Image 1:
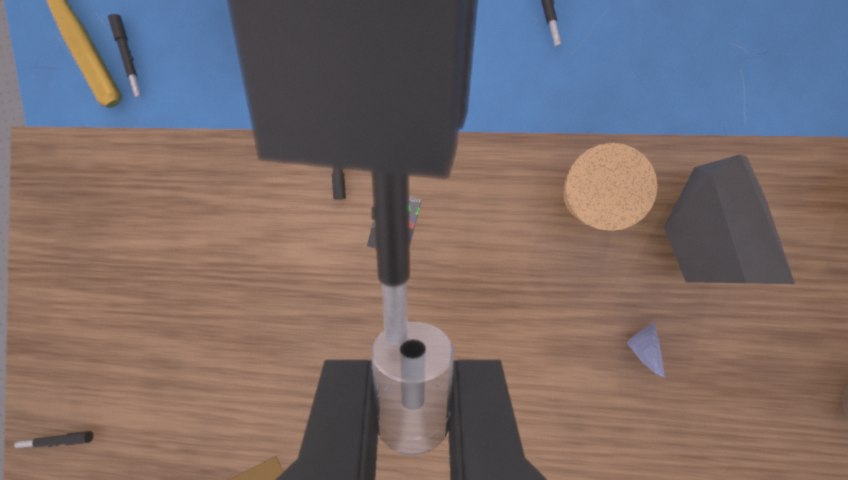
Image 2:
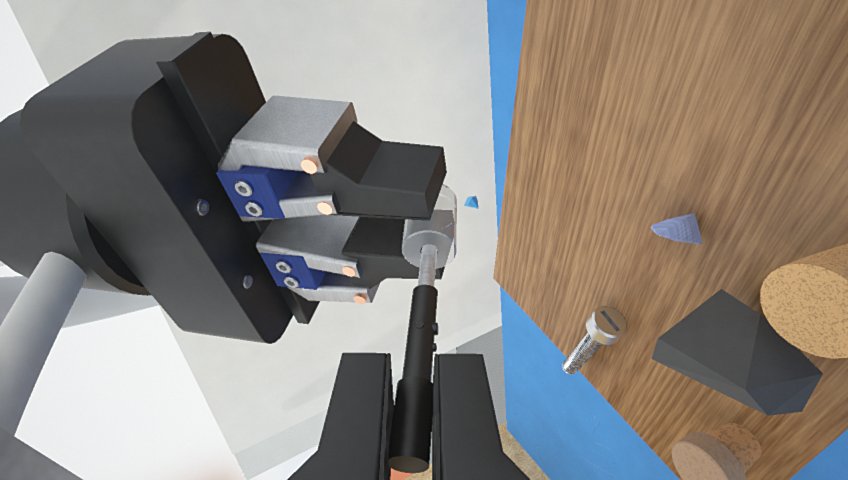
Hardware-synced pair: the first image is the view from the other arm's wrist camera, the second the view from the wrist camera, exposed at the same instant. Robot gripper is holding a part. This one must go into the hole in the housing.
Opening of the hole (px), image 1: (412, 348)
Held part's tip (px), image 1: (396, 336)
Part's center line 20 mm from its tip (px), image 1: (393, 254)
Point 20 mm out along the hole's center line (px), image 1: (412, 267)
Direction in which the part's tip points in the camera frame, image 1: [-0.01, 0.82, 0.57]
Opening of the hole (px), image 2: (429, 251)
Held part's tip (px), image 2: (429, 249)
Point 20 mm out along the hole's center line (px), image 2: (425, 305)
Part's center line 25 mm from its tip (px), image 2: (422, 320)
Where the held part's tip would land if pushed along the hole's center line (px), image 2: (430, 243)
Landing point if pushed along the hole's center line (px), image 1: (396, 345)
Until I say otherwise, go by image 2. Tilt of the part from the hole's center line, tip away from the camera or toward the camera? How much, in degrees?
0.1 degrees toward
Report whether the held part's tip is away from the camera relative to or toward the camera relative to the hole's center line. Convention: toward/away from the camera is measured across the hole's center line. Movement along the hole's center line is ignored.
Toward
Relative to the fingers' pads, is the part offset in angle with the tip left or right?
Right
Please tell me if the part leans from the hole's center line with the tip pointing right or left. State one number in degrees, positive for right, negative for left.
1.4
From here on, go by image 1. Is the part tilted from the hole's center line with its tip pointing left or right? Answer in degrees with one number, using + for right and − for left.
0.3
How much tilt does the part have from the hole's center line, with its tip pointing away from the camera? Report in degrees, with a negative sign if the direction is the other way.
1.4
